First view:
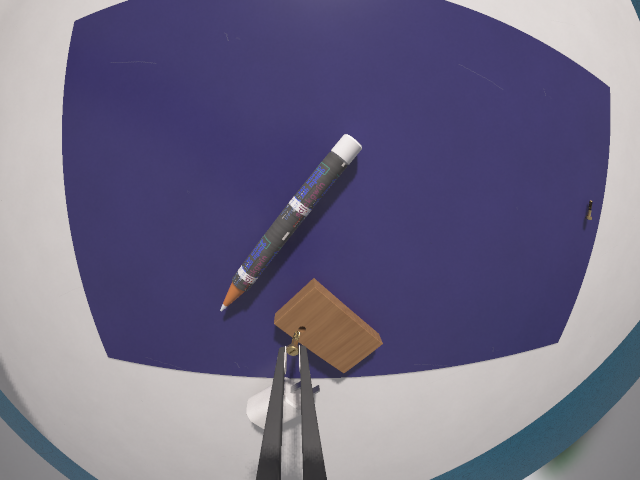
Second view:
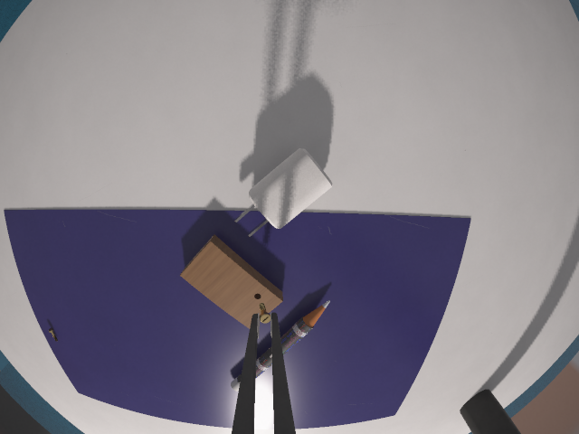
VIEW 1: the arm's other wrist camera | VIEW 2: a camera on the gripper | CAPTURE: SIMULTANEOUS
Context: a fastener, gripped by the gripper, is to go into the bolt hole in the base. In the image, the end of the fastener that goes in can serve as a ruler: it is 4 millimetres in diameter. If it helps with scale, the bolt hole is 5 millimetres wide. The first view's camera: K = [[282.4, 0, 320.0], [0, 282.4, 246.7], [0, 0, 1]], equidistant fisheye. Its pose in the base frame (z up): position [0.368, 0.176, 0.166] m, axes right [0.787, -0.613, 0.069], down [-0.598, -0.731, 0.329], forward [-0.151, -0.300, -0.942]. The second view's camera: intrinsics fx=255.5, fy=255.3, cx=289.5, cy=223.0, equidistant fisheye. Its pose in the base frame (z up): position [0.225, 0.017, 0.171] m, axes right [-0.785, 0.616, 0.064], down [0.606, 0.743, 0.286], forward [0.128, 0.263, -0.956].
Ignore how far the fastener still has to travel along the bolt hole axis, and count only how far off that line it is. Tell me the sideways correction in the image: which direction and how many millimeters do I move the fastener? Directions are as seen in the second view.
Left, 3.4 mm
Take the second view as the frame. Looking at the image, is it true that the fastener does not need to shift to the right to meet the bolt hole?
Yes
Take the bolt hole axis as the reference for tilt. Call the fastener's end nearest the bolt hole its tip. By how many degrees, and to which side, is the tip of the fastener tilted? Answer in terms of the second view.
9° to the left
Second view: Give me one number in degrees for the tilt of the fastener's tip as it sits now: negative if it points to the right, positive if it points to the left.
+9°
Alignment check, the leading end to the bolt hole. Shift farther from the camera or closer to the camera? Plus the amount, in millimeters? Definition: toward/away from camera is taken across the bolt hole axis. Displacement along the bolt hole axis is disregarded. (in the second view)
2.1 mm closer
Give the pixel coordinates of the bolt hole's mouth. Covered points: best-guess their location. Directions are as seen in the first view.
(302, 329)
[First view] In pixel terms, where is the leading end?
(297, 333)
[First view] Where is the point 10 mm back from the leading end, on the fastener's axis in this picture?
(294, 343)
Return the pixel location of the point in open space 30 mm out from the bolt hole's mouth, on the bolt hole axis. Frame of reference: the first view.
(303, 359)
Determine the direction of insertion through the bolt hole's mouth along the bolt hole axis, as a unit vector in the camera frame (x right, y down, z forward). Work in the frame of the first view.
[-0.07, -0.33, 0.94]
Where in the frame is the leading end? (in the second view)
(261, 304)
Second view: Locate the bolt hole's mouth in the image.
(257, 296)
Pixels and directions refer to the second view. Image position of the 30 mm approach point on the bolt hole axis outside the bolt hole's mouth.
(255, 321)
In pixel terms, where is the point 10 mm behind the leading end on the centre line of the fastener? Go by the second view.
(263, 312)
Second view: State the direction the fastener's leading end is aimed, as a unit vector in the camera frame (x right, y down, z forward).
[-0.23, -0.24, 0.94]
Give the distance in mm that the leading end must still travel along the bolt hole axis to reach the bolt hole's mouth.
7.4 mm
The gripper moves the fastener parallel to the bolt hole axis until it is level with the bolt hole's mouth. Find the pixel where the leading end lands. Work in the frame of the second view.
(262, 299)
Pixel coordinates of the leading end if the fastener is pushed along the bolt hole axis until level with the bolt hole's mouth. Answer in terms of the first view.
(297, 326)
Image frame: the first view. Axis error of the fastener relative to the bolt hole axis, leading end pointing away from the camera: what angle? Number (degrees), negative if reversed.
-2
